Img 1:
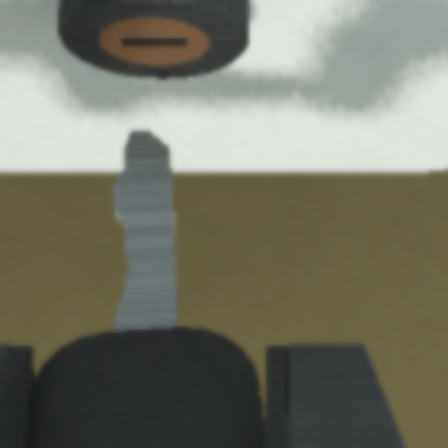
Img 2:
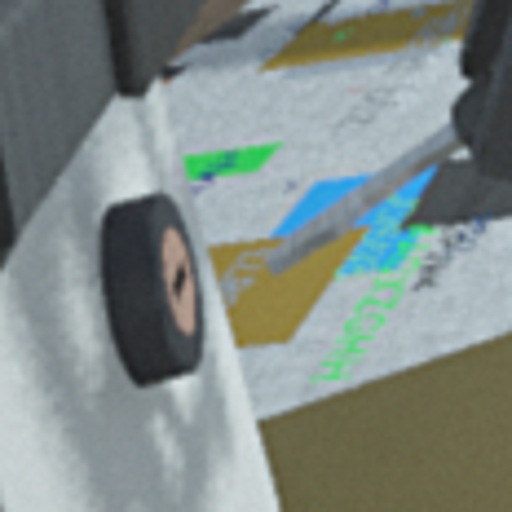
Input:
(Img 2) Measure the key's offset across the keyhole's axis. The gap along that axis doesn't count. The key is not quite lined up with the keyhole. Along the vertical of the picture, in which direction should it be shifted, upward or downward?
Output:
Upward
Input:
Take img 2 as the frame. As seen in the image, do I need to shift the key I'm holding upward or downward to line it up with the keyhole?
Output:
upward
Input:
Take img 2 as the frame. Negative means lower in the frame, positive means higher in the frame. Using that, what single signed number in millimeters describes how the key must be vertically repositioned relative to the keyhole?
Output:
+1.3 mm
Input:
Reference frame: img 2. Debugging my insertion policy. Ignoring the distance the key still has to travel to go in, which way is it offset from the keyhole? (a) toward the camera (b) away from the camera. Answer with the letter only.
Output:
a
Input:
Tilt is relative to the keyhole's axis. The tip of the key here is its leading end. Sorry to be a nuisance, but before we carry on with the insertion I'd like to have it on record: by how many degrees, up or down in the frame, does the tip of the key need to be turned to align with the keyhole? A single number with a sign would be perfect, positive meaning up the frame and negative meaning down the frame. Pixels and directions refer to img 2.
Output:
+21°
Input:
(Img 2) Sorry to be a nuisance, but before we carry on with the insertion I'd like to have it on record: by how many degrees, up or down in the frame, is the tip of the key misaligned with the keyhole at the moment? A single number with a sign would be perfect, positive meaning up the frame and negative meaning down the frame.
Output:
-21°
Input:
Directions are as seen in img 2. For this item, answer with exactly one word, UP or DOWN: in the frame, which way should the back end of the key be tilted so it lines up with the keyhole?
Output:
DOWN
